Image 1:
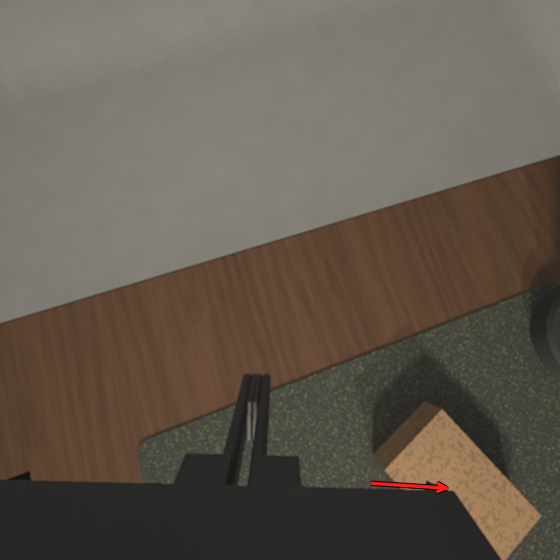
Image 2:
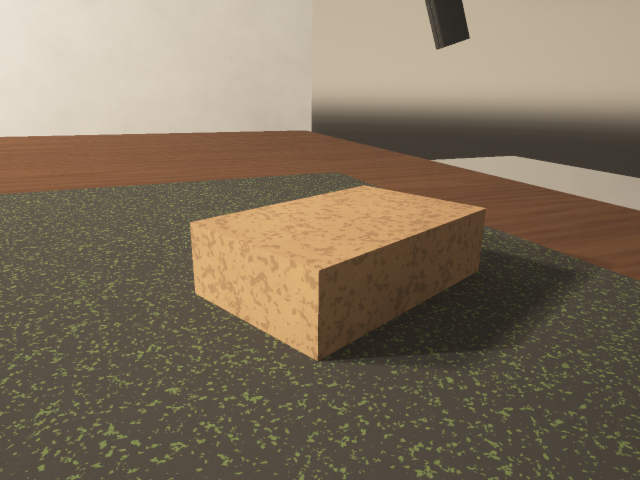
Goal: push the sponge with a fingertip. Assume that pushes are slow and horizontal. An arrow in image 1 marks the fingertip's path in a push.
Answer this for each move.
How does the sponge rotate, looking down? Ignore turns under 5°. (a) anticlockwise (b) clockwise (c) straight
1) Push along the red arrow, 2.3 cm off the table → b
